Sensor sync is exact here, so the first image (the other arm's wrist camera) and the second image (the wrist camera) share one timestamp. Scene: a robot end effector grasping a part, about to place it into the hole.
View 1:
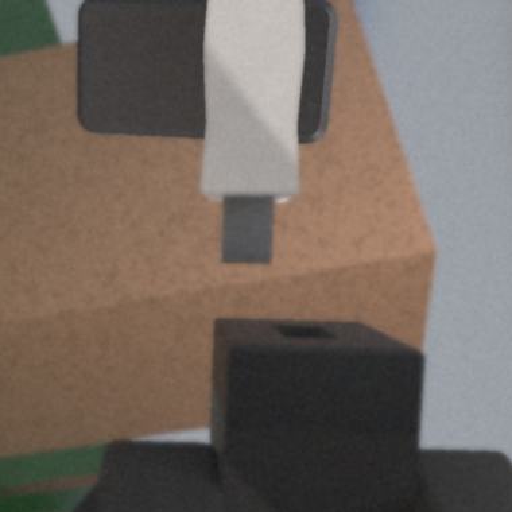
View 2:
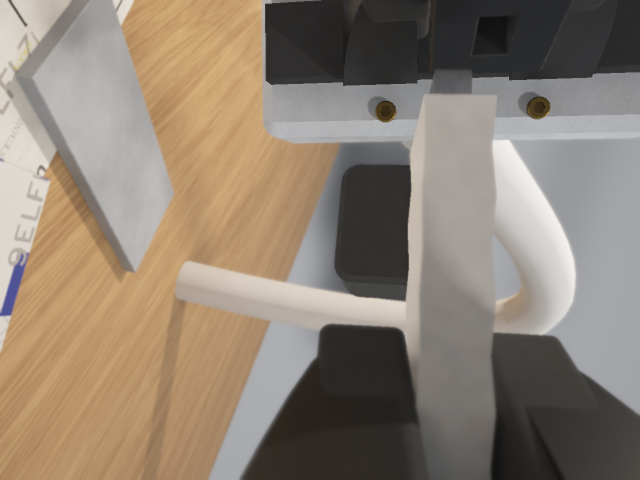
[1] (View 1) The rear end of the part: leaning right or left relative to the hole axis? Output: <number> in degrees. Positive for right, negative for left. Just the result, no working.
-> -1

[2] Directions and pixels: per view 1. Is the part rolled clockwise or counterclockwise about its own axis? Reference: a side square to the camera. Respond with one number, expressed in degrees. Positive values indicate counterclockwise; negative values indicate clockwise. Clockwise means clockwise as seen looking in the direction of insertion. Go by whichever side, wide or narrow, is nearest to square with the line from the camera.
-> 1

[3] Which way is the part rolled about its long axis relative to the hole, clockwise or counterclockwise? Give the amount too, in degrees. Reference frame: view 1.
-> Clockwise, 5°

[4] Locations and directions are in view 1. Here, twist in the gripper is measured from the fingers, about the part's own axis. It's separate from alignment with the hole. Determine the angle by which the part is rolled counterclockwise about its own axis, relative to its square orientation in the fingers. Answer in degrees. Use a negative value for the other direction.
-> 3

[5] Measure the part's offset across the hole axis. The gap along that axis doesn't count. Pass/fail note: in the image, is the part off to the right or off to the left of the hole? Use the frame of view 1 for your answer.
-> Off to the left
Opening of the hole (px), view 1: [304, 331]
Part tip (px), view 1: [246, 261]
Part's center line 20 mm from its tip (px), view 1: [253, 32]
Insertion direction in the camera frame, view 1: [-0.03, 0.99, 0.12]
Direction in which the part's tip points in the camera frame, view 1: [-0.02, 0.99, 0.13]
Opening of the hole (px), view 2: [493, 37]
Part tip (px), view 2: [448, 84]
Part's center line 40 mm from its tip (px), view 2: [441, 418]
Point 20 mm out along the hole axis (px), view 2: [494, 193]
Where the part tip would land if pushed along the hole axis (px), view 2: [448, 38]
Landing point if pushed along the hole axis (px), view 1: [243, 329]
